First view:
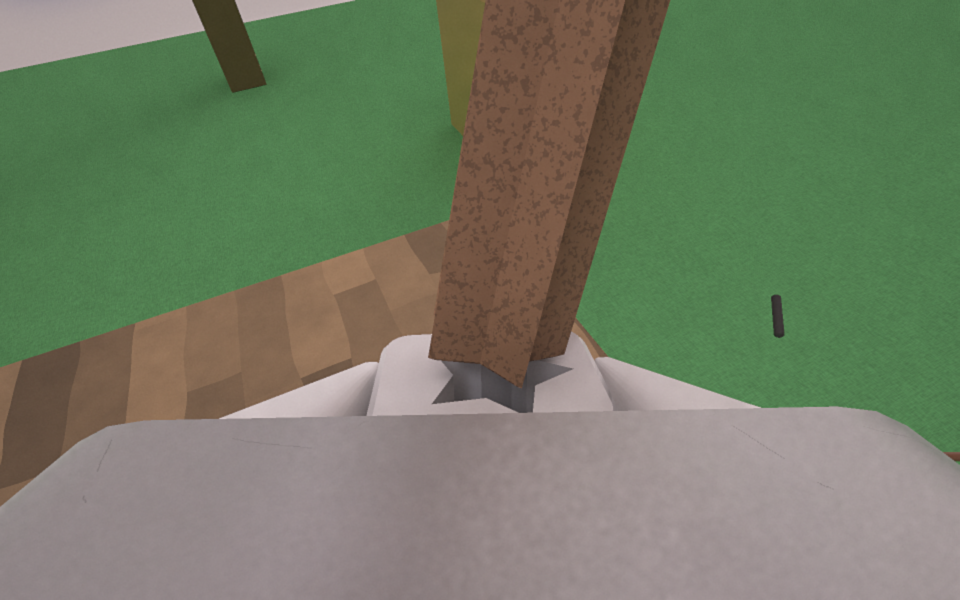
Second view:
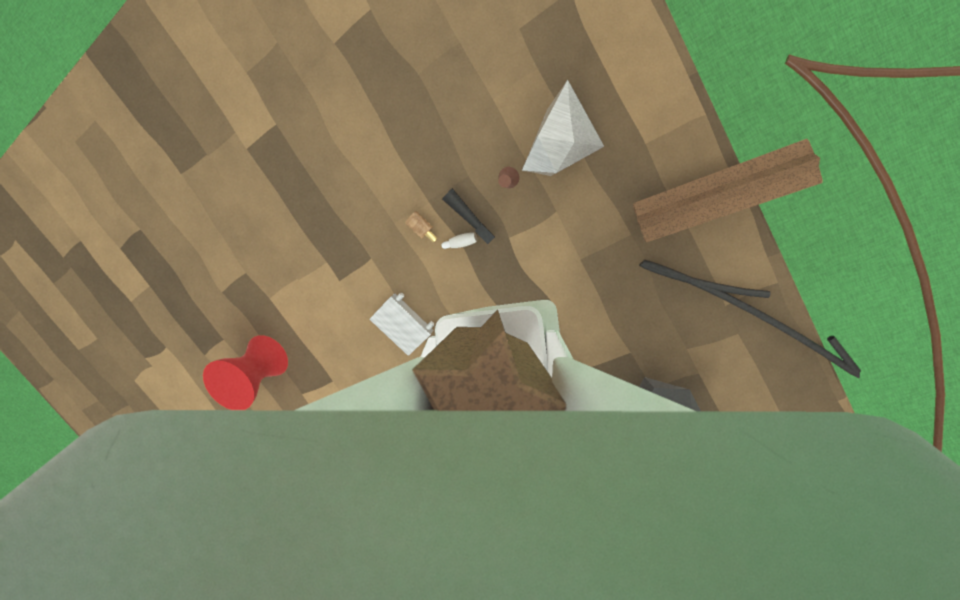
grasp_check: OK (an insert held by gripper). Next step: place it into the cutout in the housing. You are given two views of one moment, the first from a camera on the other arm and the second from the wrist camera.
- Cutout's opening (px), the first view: [496, 372]
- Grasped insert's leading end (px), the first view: [490, 347]
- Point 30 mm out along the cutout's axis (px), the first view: [495, 247]
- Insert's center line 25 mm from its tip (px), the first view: [513, 247]
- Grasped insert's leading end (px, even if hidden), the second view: [489, 346]
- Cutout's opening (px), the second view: [494, 356]
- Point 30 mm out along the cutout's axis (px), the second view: [479, 367]
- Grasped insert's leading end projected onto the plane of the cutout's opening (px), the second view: [491, 345]
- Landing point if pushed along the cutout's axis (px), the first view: [490, 360]

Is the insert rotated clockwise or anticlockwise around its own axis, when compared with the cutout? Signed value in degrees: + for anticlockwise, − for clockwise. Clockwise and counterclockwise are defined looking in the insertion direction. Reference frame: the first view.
-2

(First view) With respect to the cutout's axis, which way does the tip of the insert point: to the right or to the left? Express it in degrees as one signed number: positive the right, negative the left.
-12

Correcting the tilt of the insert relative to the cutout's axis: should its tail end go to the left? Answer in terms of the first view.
Yes

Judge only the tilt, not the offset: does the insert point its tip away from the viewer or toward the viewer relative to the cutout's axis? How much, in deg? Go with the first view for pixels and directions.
0°

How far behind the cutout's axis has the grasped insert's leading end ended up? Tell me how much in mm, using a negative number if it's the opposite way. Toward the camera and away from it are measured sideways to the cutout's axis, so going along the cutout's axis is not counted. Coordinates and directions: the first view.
+5

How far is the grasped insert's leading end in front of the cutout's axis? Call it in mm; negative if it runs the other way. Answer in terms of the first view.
-5
